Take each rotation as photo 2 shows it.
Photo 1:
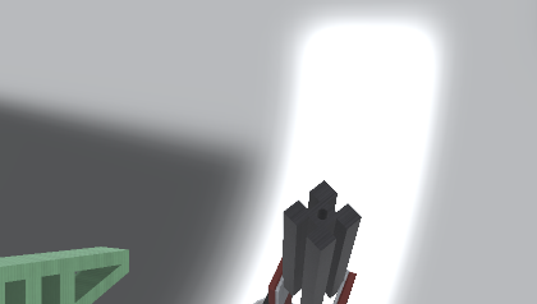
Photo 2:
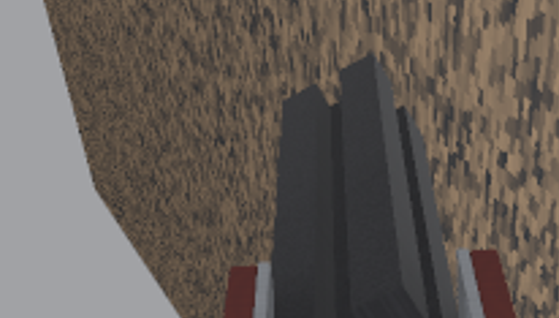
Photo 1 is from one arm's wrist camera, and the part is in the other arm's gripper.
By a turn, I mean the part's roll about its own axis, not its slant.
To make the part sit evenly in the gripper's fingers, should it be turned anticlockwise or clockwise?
Clockwise
